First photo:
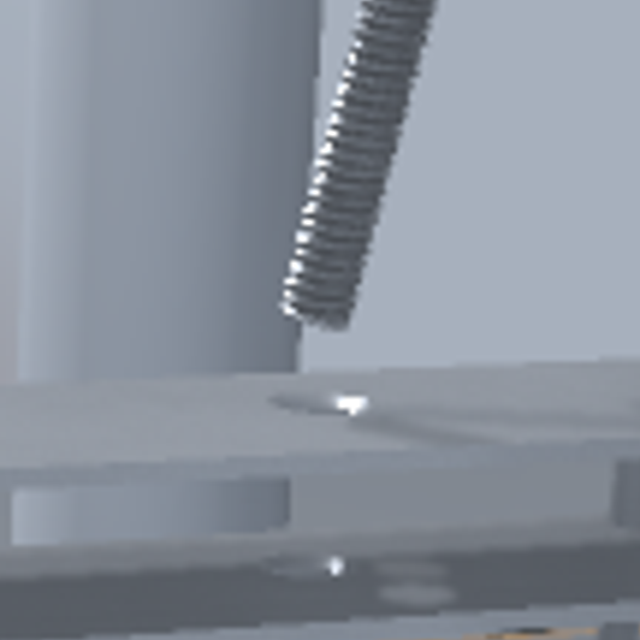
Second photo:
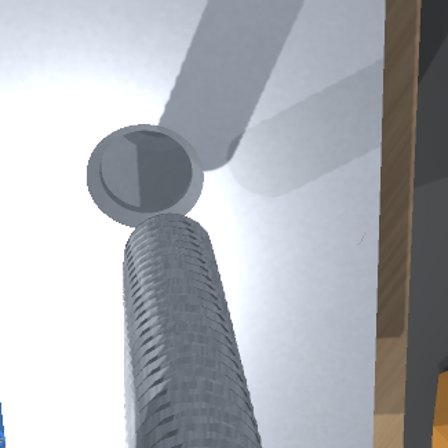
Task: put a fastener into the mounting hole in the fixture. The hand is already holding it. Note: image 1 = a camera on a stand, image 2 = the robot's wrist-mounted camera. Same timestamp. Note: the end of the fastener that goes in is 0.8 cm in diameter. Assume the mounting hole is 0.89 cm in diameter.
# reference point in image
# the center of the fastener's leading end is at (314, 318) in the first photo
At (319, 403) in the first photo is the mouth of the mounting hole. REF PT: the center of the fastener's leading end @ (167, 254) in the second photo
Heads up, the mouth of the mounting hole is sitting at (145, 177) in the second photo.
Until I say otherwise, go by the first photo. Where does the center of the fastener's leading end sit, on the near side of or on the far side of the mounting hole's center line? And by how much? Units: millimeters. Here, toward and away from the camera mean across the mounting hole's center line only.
3.6 mm to the near side

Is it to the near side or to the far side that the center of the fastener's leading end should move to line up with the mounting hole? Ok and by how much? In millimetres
3.6 mm to the far side

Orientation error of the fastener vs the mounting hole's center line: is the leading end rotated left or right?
left

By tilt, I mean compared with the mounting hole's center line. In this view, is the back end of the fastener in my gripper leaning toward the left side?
No

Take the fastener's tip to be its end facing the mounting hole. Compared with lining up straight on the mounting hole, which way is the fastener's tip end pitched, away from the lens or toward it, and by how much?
Away from the lens, 1.9°

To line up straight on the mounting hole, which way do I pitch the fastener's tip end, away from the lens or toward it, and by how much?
Toward the lens, 1.9°

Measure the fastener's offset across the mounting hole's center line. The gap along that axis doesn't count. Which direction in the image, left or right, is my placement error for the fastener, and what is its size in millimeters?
Left, 1.2 mm

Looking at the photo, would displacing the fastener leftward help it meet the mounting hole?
No

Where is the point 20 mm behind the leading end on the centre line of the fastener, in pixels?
(366, 125)

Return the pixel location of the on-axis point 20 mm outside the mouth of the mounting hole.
(332, 208)

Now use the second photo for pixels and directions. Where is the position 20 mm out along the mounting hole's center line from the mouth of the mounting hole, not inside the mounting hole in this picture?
(122, 299)

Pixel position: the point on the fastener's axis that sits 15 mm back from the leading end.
(178, 332)

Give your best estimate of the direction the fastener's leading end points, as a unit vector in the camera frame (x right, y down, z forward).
[-0.18, -0.16, 0.97]

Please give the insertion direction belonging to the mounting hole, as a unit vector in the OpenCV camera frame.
[-0.06, -0.33, 0.94]

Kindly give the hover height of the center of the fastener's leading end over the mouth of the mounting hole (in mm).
9.3

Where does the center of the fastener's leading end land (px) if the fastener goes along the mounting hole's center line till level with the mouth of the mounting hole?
(174, 201)

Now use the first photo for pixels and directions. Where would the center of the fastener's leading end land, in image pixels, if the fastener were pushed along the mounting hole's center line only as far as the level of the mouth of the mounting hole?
(308, 409)

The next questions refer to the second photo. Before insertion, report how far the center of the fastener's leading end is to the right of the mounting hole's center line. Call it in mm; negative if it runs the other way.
+3.1

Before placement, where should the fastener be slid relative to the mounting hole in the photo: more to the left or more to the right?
It should be slid more to the left.
